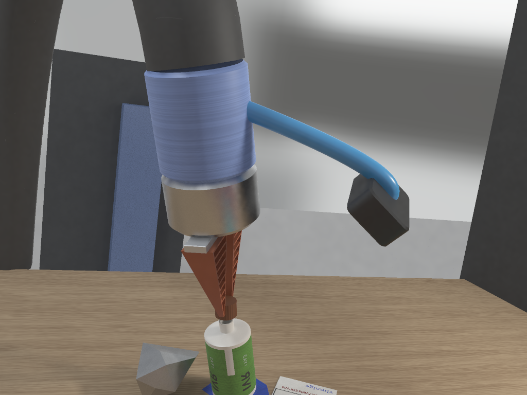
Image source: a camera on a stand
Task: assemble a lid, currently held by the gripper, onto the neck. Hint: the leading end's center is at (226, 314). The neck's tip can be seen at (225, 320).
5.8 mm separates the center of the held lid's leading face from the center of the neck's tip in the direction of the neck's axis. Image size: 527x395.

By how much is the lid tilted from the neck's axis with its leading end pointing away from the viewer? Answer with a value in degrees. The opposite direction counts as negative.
-4
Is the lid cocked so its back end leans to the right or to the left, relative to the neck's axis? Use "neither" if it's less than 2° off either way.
right
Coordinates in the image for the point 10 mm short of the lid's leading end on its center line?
(225, 304)
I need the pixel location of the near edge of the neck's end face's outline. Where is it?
(226, 324)
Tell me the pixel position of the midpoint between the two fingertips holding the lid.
(225, 308)
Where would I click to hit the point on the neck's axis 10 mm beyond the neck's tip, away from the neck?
(224, 310)
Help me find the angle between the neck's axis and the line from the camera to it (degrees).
55°
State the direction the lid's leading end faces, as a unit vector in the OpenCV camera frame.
[0.00, 0.95, 0.31]
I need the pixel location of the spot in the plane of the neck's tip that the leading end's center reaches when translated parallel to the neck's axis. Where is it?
(226, 320)
